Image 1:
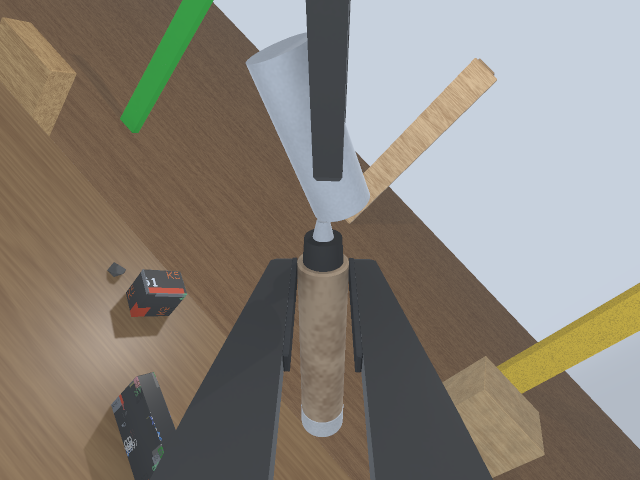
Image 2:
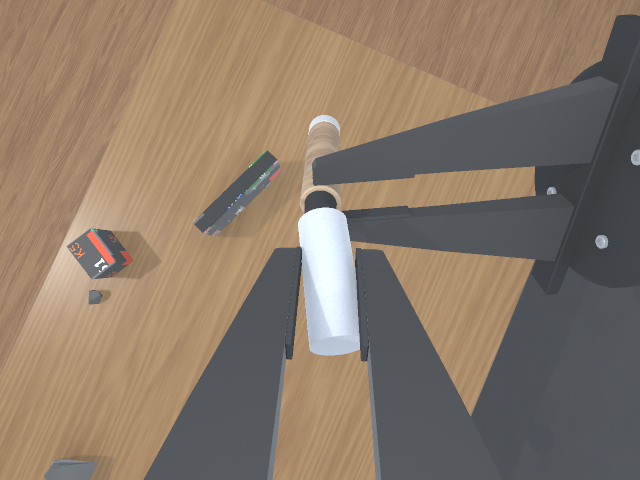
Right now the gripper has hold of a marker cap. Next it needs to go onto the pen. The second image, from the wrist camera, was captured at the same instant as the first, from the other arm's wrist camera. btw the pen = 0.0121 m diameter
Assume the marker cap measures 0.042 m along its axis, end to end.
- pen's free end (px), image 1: [323, 220]
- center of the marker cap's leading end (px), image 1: [342, 204]
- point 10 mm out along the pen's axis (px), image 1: [323, 187]
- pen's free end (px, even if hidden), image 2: [319, 224]
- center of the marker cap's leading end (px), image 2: [322, 221]
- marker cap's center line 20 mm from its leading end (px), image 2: [329, 275]
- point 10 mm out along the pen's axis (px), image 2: [318, 242]
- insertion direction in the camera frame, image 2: [0.03, -0.60, 0.80]
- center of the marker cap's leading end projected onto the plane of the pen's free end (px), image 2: [322, 212]
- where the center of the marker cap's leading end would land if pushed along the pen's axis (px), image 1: [341, 222]

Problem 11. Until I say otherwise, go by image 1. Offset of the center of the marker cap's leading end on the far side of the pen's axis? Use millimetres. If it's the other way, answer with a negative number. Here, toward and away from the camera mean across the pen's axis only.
-1.3

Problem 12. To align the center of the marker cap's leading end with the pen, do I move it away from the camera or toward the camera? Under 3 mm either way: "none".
none

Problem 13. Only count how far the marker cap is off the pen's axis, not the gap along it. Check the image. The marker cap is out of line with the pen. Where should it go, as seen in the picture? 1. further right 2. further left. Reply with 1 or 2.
2

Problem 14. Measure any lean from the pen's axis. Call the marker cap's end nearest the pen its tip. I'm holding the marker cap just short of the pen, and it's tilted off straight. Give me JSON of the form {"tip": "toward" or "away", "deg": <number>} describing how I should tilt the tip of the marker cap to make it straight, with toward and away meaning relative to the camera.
{"tip": "toward", "deg": 7}

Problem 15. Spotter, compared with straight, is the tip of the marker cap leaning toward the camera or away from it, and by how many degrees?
Away from the camera, 7°

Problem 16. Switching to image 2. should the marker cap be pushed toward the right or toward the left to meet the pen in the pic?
toward the left

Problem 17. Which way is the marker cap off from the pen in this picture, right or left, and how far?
Right, 0.9 mm
